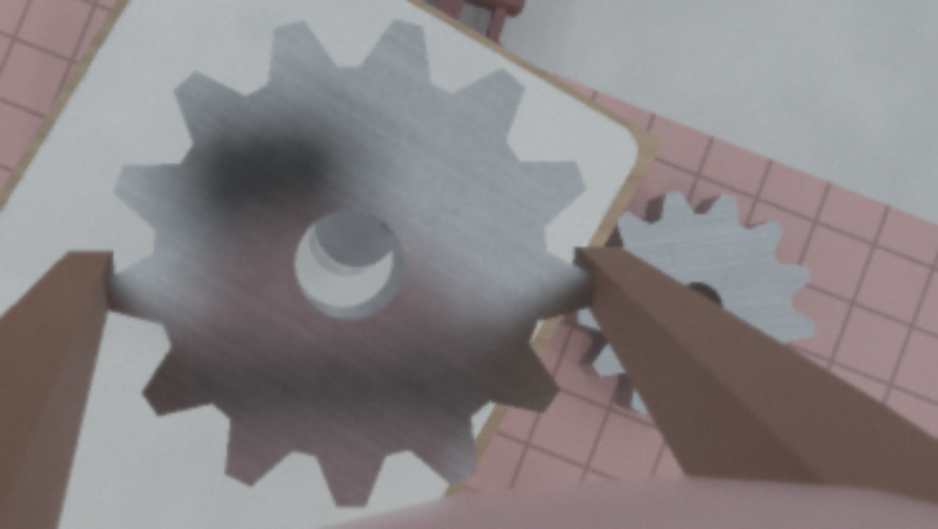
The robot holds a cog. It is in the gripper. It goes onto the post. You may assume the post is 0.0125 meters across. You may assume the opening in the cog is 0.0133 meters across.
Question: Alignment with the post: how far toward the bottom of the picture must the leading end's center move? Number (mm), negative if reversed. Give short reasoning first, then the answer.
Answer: Leading end at (342, 257), post at (357, 225)
Gap along the axis ≈ 17.1 mm
Pushed straight on, it lands at (335, 264)
Its miss has a component of 39.8 px toward the bottom of the picture
Scale that way ≈ 6.78 px/mm
Offset = 39.8 / 6.78 = 5.9 mm
=> -5.9
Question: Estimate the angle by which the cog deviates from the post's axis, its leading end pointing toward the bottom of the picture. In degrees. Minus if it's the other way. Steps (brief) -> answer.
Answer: Leading end at (342, 257)
10 mm back along its center line: (347, 262)
If it were straight, that would be at (347, 252)
The difference has a component of 10.1 px toward the bottom of the picture
At about 7.94 px/mm, that's 10.1 / 7.94 = 1.3 mm
Its top leans asin(1.3 / 10) = 7° that way, so its leading end points toward the top of the picture
=> -7
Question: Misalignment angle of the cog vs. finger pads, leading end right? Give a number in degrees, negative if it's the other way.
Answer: 1
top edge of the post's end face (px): (357, 183)
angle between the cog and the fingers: 15°
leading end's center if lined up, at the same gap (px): (366, 213)
